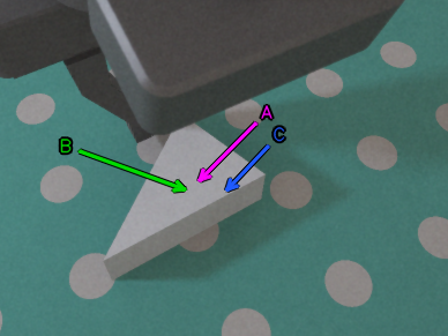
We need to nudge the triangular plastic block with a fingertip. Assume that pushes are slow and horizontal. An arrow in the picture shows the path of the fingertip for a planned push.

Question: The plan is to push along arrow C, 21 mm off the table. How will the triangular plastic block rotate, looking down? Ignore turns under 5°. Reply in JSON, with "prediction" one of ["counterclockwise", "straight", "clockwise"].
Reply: {"prediction": "clockwise"}
